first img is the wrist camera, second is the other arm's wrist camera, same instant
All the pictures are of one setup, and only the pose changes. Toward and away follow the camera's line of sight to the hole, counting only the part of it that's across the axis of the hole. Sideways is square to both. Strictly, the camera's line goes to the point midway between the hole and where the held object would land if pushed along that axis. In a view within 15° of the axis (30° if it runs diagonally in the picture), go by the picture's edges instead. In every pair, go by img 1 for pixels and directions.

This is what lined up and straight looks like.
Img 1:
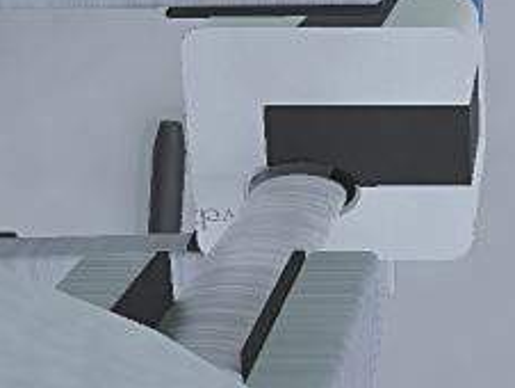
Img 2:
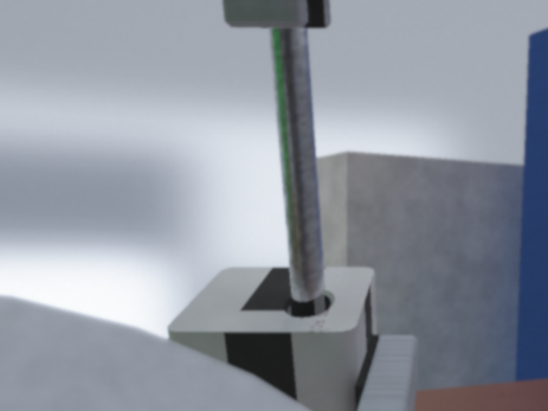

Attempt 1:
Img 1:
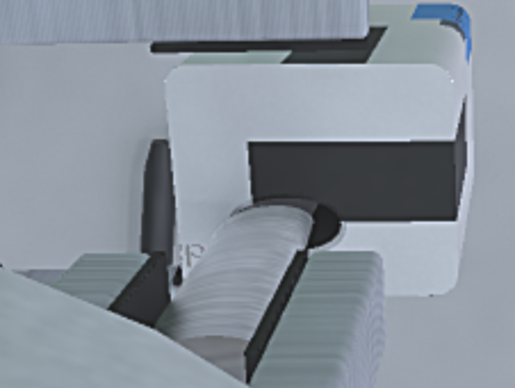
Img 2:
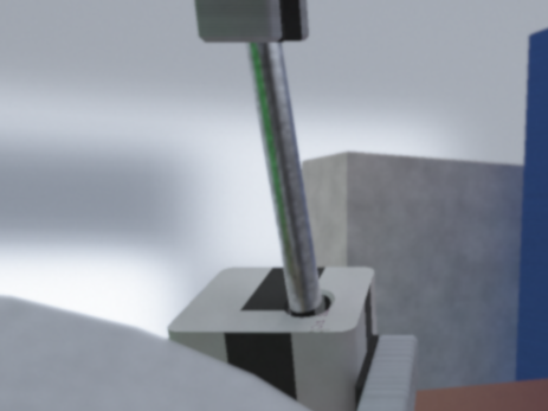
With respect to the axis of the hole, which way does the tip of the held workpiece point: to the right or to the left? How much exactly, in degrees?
Left, 1.2°
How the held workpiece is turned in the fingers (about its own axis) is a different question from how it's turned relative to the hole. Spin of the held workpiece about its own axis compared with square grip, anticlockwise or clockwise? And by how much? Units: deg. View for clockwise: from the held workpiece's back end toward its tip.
Anticlockwise, 7.3°
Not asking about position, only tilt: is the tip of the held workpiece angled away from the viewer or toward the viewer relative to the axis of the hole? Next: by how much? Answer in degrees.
Away, 7.4°
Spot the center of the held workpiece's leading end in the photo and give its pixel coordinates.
[265, 227]
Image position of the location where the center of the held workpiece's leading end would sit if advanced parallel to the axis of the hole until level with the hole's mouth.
[266, 225]
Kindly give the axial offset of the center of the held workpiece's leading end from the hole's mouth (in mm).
0.8 mm

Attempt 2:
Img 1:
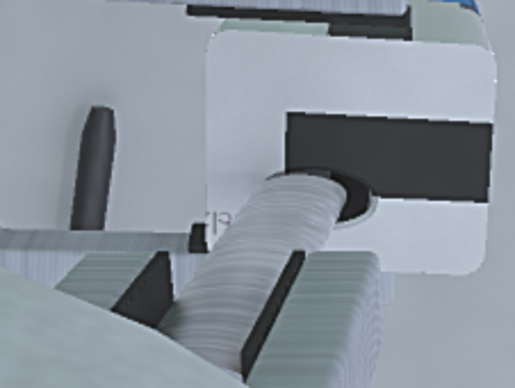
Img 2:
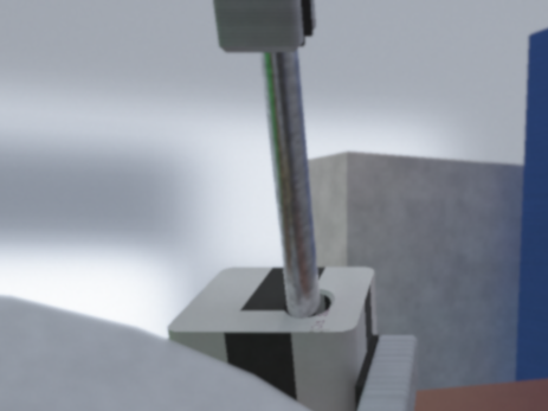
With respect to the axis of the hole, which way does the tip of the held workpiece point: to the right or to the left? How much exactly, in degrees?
Right, 4.9°
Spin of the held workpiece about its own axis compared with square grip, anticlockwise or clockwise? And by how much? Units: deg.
0.0°
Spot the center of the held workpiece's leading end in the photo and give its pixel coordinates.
[299, 195]
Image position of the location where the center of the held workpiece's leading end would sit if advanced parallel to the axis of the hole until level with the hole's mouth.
[299, 194]
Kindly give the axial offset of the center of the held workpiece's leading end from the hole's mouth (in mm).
0.7 mm

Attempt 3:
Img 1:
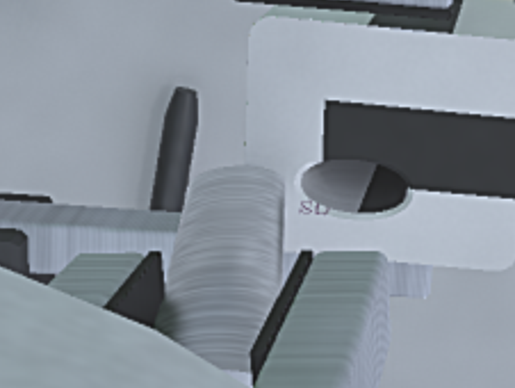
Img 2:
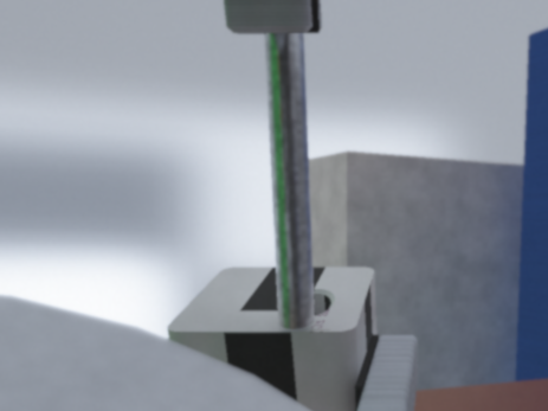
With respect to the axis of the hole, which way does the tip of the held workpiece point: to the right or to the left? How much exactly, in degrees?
Left, 7.9°
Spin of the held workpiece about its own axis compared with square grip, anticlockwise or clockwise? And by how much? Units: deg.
Clockwise, 0.1°
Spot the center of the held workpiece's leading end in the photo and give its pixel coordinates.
[237, 186]
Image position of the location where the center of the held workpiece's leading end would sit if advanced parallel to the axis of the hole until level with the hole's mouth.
[241, 182]
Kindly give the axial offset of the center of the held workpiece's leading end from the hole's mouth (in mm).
2.2 mm

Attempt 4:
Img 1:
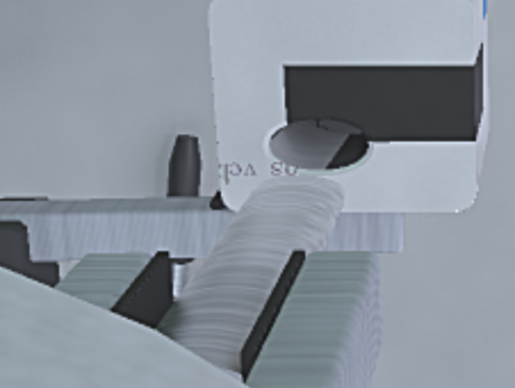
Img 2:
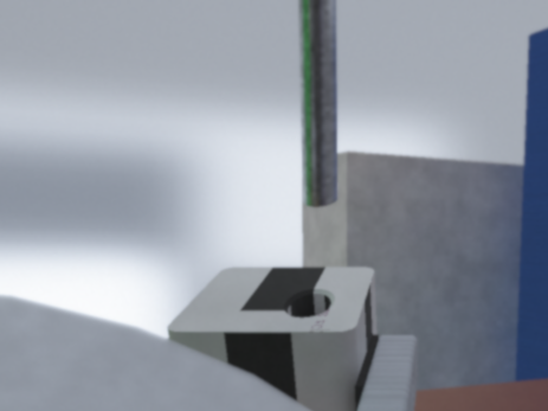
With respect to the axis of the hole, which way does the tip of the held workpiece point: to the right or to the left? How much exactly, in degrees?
0.0°
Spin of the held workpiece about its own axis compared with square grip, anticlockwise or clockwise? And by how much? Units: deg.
0.0°
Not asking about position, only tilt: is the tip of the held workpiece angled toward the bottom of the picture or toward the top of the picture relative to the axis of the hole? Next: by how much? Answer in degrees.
Up, 3.1°
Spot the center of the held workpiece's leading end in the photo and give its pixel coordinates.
[299, 195]
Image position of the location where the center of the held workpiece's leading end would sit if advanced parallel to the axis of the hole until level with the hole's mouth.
[319, 168]
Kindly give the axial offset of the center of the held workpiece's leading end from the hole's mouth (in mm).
19.2 mm
